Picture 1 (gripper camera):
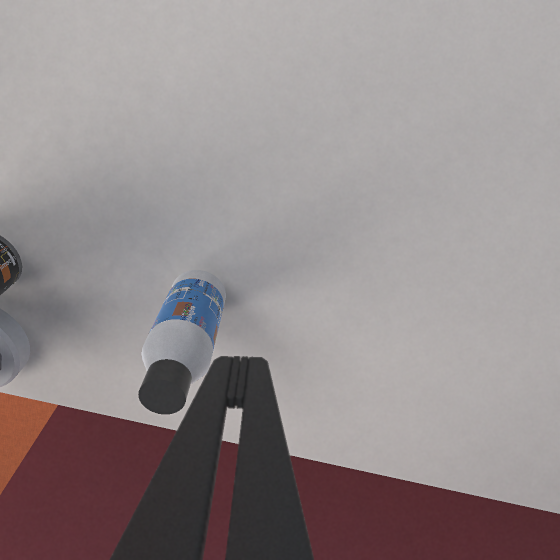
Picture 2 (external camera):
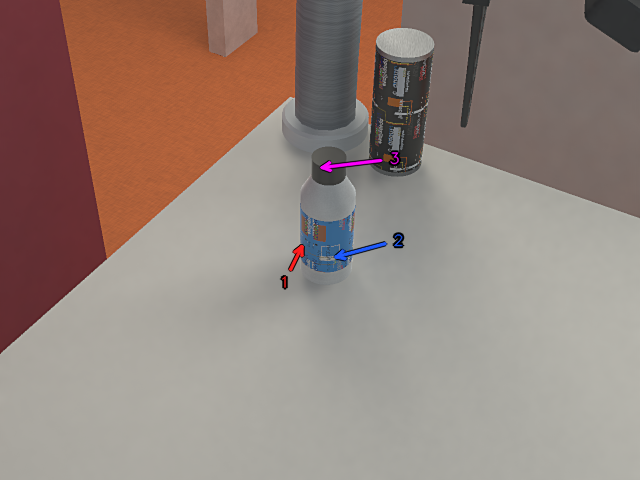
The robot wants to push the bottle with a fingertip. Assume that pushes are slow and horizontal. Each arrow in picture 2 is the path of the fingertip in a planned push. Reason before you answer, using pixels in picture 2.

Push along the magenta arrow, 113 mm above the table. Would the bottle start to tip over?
Center of mass: [327, 221]
Path: [380, 160] to [322, 167]
The push is 113 mm up, and the edge of the base is 23 mm past the center of mass.
Tipping takes table friction over about 0.2, and most tables have more.
Answer: Yes.
